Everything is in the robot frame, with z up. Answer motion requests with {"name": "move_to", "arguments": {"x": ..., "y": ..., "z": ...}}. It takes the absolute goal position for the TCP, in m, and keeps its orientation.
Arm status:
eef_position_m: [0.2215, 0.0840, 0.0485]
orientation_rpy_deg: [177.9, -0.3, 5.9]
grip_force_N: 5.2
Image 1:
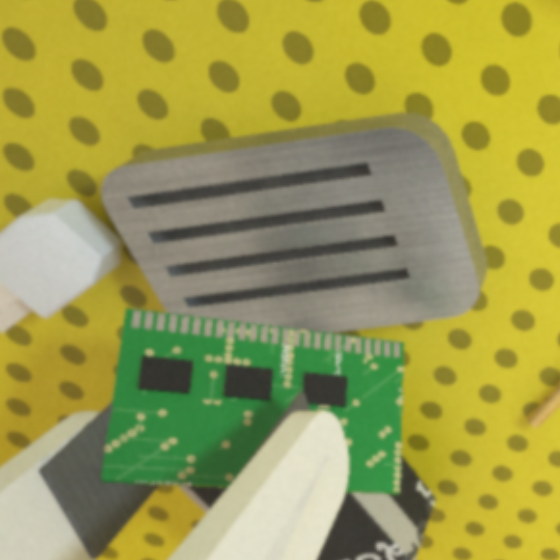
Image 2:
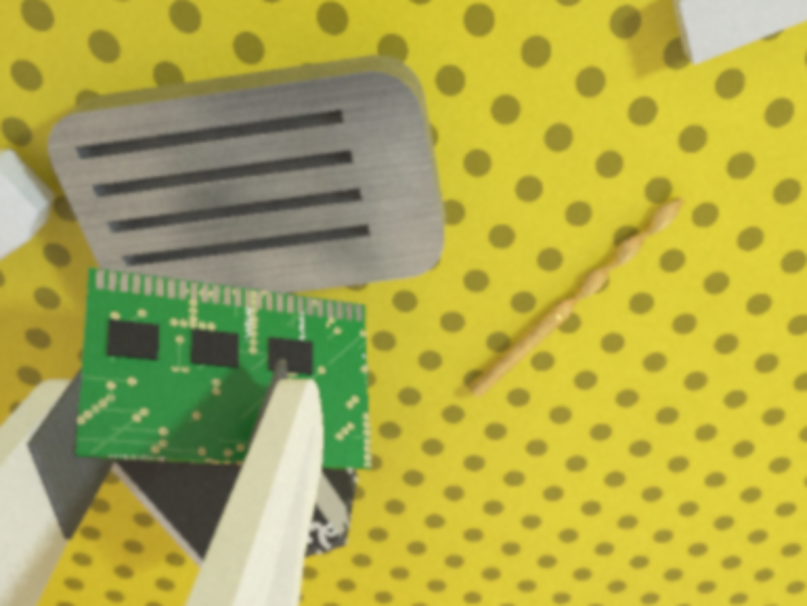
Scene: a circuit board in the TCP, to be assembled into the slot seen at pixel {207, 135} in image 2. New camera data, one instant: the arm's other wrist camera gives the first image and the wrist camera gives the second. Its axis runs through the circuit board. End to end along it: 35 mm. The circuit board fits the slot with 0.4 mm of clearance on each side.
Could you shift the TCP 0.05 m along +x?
{"name": "move_to", "arguments": {"x": 0.2715, "y": 0.0840, "z": 0.0485}}
